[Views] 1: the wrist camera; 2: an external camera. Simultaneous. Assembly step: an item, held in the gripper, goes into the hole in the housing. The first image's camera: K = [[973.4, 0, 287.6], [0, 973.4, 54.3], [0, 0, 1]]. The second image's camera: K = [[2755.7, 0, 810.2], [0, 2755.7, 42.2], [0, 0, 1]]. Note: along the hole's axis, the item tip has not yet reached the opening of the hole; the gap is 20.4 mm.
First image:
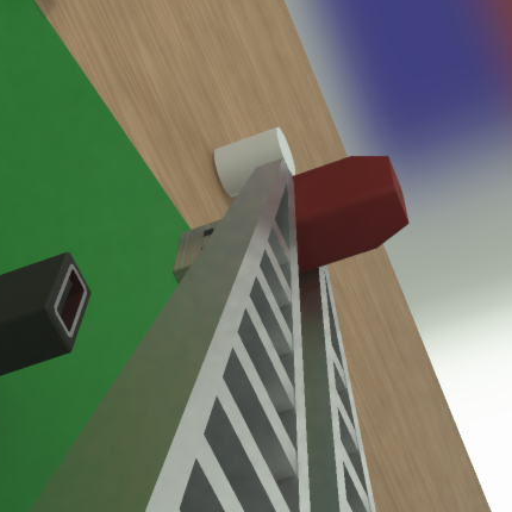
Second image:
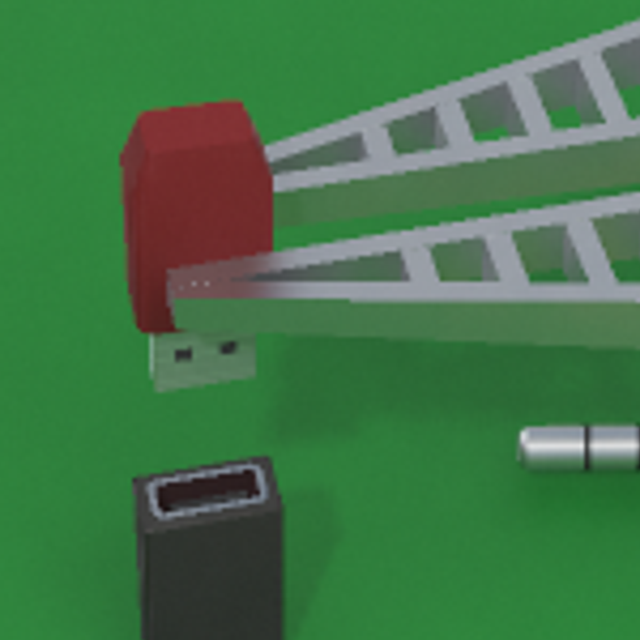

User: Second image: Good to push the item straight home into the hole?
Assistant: Yes. It's lined up and straight, so push it straight in.
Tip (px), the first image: [181, 262]
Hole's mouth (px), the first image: [70, 299]
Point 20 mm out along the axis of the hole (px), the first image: [178, 262]
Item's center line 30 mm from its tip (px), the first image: [349, 205]
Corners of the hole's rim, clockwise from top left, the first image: [72, 267], [84, 290], [69, 333], [56, 309]
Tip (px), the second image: [203, 373]
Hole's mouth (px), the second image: [207, 491]
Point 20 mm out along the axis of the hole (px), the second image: [203, 375]
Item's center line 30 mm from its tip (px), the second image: [196, 182]
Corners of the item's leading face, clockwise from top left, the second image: [149, 368], [250, 352], [257, 378], [155, 394]
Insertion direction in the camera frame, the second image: [-0.11, 0.79, 0.60]
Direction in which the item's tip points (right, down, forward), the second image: [-0.11, 0.79, 0.60]
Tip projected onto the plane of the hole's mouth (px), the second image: [207, 491]
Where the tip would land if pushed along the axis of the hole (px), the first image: [71, 299]
